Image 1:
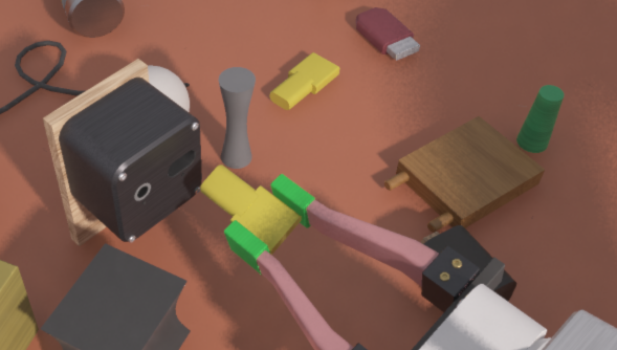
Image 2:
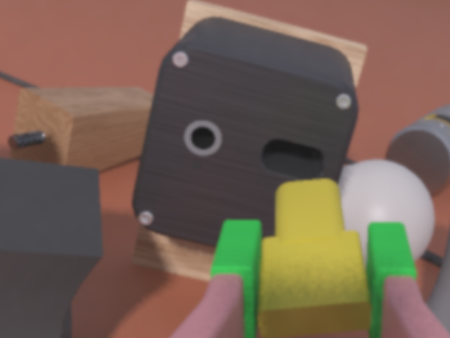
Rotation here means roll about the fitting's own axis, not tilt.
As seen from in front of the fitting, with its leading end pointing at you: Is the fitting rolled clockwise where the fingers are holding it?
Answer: Yes
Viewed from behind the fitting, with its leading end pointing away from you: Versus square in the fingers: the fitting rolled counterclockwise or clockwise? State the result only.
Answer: Counterclockwise
